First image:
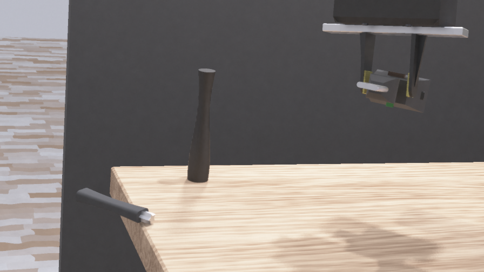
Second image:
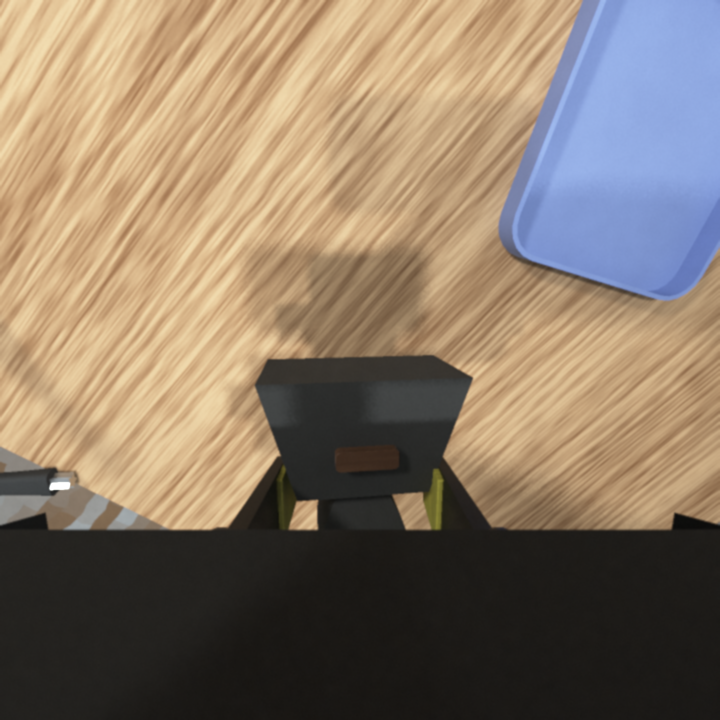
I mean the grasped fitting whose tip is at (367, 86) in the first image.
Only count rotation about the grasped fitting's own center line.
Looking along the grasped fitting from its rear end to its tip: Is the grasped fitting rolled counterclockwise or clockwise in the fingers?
counterclockwise
